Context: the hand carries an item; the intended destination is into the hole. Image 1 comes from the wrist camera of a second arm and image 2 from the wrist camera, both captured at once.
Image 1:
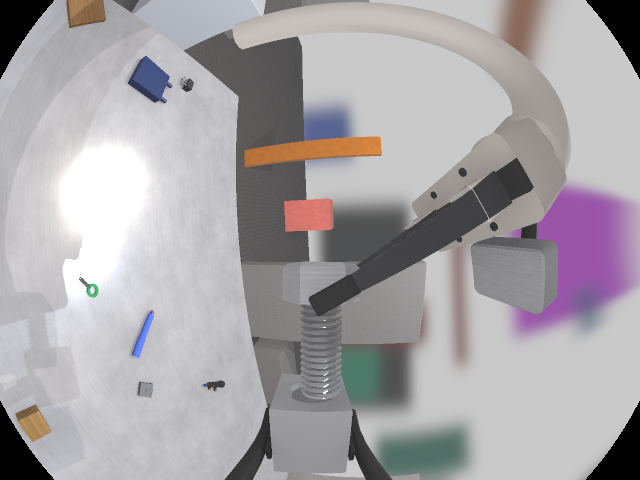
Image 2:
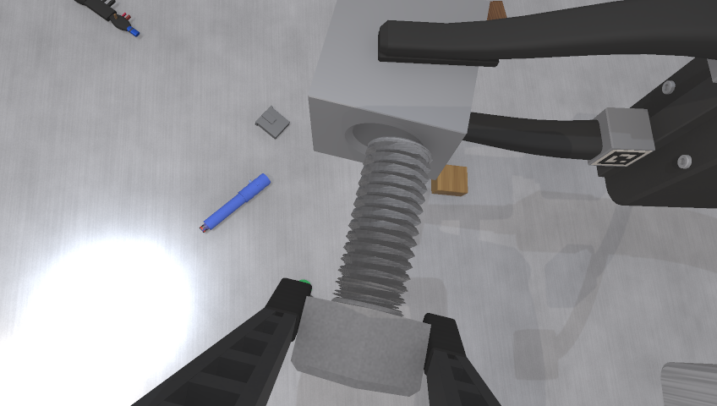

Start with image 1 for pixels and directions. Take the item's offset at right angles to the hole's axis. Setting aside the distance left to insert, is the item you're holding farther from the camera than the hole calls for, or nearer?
Nearer

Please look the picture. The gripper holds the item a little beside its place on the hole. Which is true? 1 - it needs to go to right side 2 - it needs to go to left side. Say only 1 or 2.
2

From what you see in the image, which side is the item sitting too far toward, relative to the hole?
The right
